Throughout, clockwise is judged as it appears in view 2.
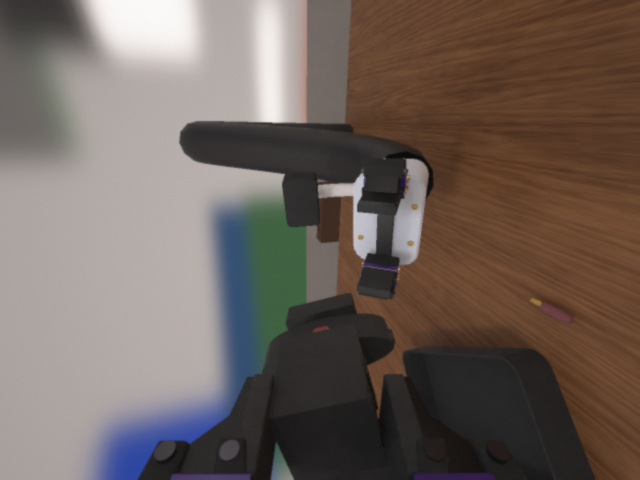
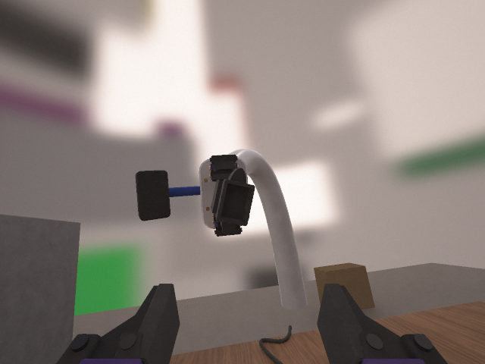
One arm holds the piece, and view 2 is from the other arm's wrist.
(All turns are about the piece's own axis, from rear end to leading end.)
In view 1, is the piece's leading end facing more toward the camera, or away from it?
Away
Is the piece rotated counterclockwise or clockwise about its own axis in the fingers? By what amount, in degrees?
Clockwise, 15.8°
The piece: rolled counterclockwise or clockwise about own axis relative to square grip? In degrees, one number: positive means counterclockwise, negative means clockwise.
-15.8
